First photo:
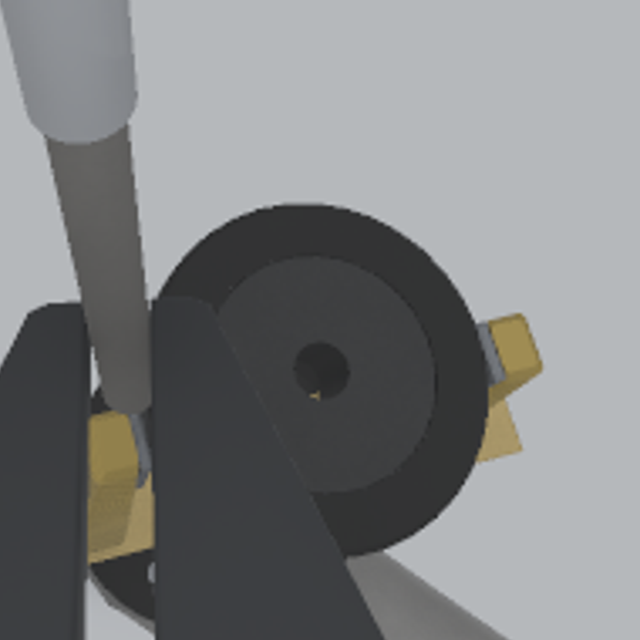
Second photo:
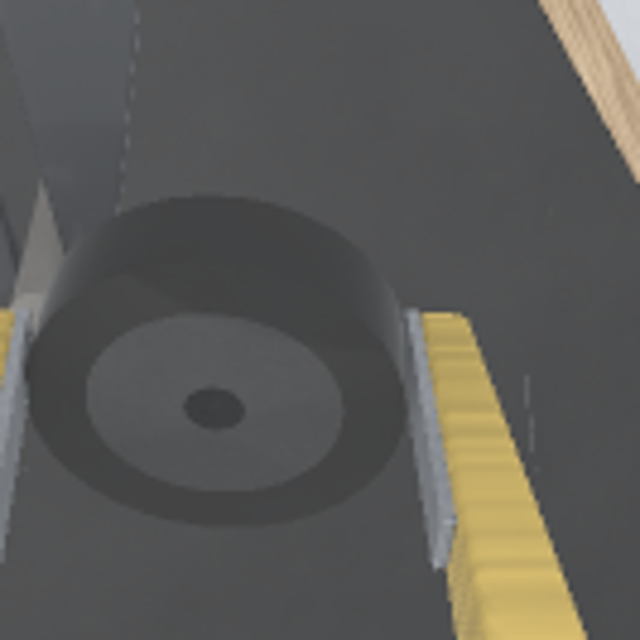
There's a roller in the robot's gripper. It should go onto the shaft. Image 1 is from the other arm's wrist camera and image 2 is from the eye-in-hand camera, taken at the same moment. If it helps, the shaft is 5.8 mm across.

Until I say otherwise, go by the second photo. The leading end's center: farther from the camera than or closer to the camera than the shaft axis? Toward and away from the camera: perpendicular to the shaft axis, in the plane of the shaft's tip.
Closer
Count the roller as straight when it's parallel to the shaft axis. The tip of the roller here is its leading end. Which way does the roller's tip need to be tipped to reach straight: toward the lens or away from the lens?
Away from the lens, by 15.9°.
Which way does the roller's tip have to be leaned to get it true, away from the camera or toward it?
Away
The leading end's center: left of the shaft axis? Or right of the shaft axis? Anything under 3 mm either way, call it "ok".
Right
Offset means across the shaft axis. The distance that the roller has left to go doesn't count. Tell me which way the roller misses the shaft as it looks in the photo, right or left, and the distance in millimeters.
Right, 21.8 millimeters
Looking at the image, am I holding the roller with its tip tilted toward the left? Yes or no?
No
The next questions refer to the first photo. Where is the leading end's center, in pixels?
x=321, y=370
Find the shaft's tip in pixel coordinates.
x=129, y=389
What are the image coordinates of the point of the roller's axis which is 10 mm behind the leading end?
x=297, y=384
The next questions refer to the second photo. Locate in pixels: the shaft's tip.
x=34, y=315
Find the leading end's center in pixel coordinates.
x=223, y=335
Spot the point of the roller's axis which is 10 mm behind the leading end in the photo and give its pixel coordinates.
x=215, y=399
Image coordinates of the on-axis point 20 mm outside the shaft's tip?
x=16, y=404
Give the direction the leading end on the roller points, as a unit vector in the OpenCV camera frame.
[0.06, -0.69, 0.72]
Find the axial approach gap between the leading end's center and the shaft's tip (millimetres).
6.9 mm
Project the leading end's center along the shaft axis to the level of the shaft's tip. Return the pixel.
x=221, y=307
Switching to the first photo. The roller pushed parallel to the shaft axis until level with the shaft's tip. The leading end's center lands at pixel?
x=327, y=345
